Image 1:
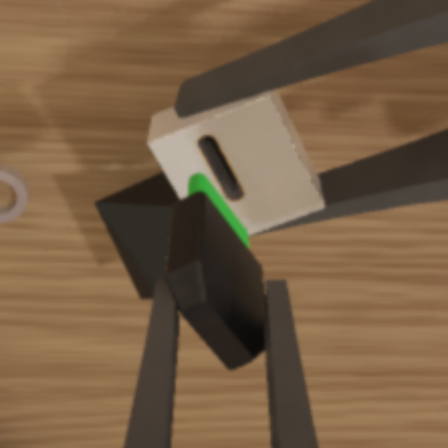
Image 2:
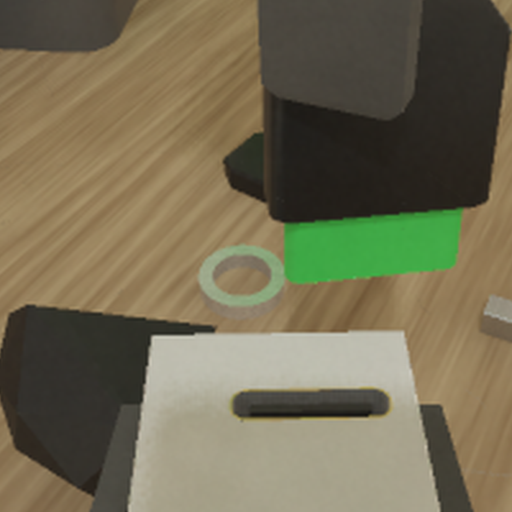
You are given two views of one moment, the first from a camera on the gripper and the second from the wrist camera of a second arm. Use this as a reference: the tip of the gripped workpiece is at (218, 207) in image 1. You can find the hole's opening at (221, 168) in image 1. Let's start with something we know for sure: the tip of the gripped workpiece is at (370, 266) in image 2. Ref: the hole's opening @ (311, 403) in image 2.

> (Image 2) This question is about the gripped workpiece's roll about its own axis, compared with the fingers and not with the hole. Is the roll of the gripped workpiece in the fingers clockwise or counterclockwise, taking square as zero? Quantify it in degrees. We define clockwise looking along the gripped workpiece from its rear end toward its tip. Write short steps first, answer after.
Across its tip, its midline runs from (284, 274) to (454, 258)
Square in the fingers, that would run from (290, 244) to (456, 289)
So it's rolled about 32° counterclockwise
Final answer: Counterclockwise, 32°
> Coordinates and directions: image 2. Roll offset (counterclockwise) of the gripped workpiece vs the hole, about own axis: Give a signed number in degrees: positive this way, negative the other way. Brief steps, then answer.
Across its tip, its midline runs from (284, 274) to (454, 258)
Matched to the hole, that would run from (283, 267) to (457, 265)
So it's rolled about 7° counterclockwise
Final answer: +7
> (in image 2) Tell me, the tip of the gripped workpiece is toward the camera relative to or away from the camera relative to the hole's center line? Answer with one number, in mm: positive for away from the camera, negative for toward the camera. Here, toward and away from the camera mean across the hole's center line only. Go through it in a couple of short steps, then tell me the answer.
Image 2: tip at (370, 266), hole at (311, 403)
Image 1: tip at (218, 207), hole at (221, 168)
Let g be the gap along the axis, d the offset away from image 2's camera, and s the offset to the right in image 2
s ≈ 7.4 mm
In image 2 it looks 17.3 mm out along the axis: 0.68 g + 0.74 d - 0.03 s = 17.3
In image 1 it looks -0.5 mm across the axis (right is positive): -0.95 d - 0.32 s = -0.5
Solving: g = 27.9 mm, d = -2.0 mm
Final answer: -2.0
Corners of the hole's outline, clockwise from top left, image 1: (194, 139), (212, 132), (246, 196), (229, 202)
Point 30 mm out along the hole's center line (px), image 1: (220, 238)
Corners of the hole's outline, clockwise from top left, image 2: (232, 391), (387, 388), (392, 416), (231, 419)
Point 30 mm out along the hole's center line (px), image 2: (315, 241)
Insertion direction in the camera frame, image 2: [0.00, 0.87, 0.49]
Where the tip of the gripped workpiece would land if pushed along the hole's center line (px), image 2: (360, 417)
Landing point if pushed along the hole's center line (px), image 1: (219, 145)
